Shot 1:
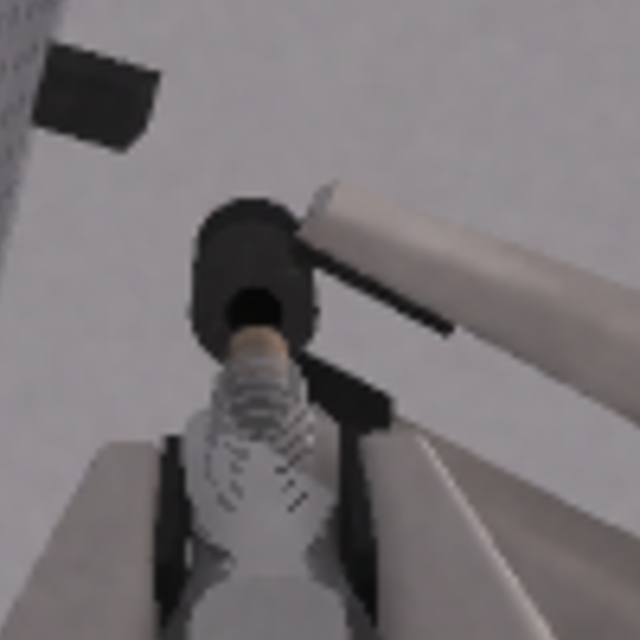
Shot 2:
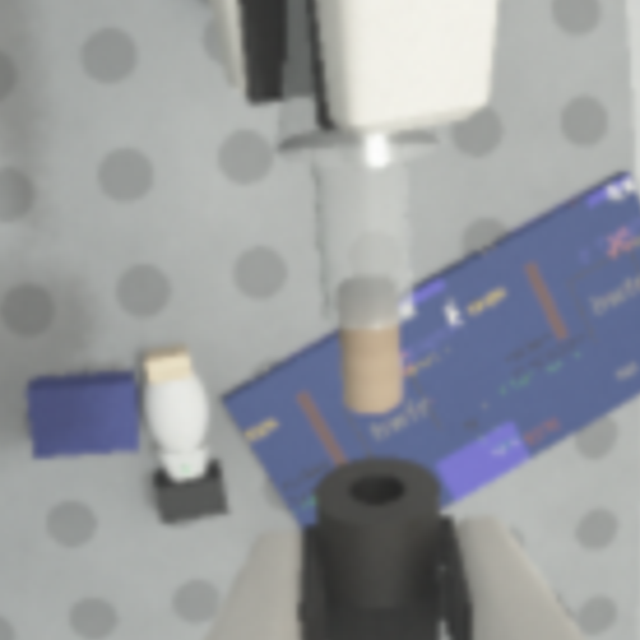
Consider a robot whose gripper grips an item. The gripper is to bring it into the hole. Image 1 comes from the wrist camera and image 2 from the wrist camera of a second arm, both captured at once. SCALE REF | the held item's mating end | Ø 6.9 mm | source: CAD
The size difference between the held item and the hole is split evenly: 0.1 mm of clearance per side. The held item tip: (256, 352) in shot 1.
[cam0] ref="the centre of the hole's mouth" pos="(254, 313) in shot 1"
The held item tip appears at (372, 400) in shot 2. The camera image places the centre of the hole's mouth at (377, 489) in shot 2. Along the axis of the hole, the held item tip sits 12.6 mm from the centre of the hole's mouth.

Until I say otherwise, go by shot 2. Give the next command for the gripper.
It's lined up and straight, so push it straight in.
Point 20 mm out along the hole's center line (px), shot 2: (369, 342)
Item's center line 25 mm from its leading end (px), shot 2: (361, 197)
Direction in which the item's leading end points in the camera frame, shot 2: [0.06, 0.85, 0.52]
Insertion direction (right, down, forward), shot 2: [0.06, 0.85, 0.52]
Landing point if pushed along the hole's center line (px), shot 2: (377, 489)
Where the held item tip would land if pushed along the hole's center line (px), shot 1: (254, 314)
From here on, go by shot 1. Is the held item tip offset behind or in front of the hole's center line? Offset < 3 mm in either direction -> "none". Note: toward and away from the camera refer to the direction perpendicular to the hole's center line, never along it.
none
